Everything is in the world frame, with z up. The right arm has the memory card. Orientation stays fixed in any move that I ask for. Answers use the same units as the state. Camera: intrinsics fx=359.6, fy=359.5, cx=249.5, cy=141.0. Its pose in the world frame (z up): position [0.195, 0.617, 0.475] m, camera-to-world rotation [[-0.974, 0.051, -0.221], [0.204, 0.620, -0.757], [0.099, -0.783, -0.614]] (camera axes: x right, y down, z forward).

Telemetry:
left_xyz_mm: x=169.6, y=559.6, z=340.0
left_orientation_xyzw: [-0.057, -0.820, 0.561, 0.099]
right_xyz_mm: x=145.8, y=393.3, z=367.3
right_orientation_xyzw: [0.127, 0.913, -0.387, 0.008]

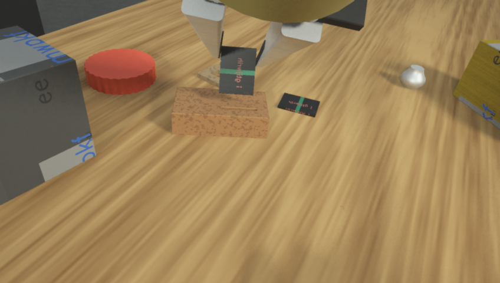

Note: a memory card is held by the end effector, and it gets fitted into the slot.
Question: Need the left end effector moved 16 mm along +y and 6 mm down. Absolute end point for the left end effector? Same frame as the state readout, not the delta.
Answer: x=169.6, y=575.6, z=334.0
